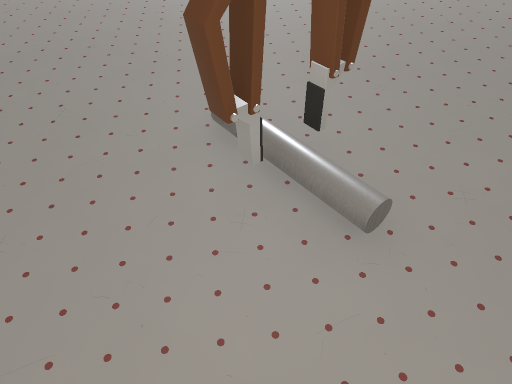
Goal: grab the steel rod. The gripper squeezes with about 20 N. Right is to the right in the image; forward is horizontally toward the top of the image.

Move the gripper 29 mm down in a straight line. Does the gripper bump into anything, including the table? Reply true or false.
true
